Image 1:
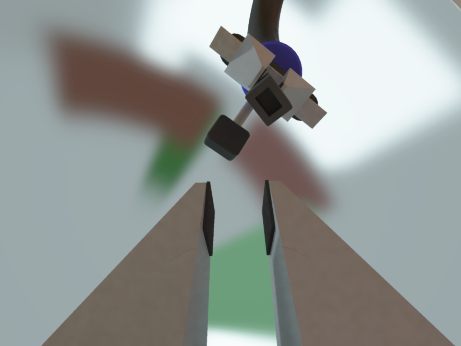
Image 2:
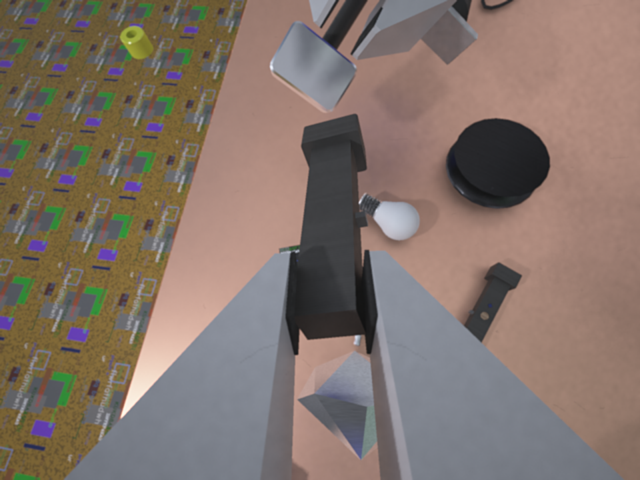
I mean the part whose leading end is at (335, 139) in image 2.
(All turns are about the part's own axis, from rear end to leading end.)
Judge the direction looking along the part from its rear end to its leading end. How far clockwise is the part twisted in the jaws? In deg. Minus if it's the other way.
-14
